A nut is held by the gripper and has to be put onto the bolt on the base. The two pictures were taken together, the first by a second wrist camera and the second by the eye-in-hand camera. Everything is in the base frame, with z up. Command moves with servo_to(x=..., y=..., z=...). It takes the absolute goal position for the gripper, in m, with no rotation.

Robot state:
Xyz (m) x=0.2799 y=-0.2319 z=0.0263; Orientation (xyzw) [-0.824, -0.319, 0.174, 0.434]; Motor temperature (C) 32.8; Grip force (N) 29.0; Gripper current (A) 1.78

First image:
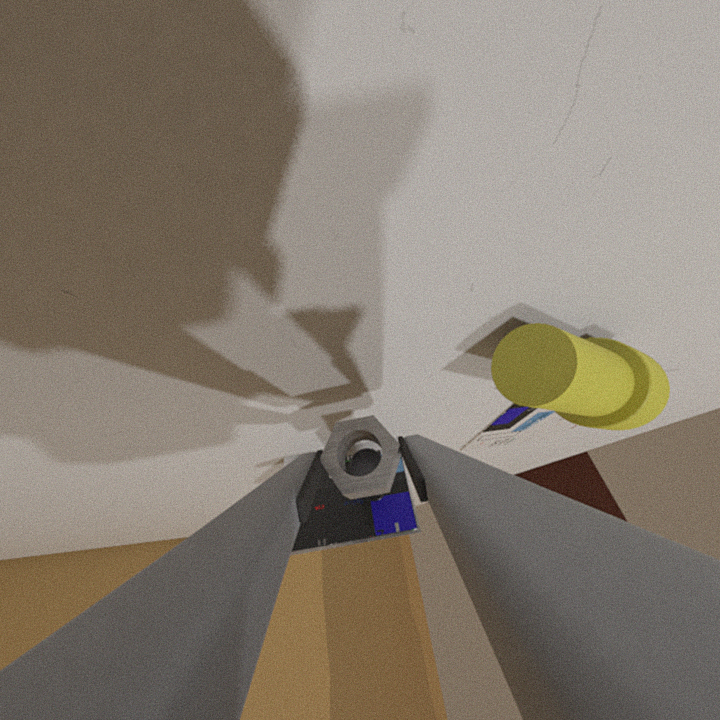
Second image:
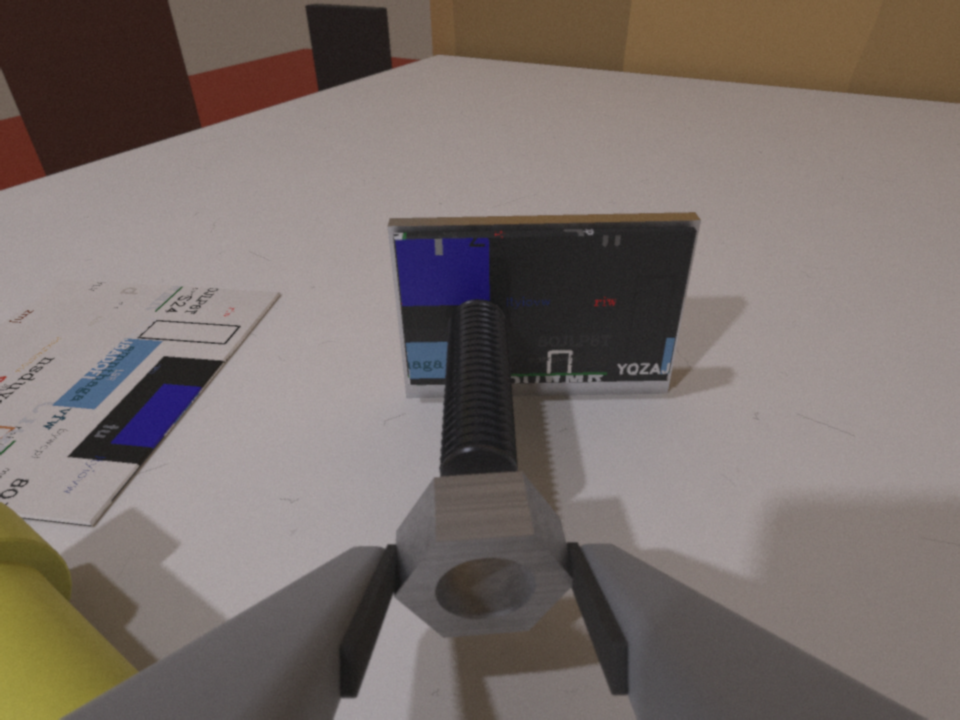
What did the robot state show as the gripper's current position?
x=0.2799 y=-0.2319 z=0.0263
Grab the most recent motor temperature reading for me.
32.8 C
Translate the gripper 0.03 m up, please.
servo_to(x=0.2799, y=-0.2319, z=0.0563)
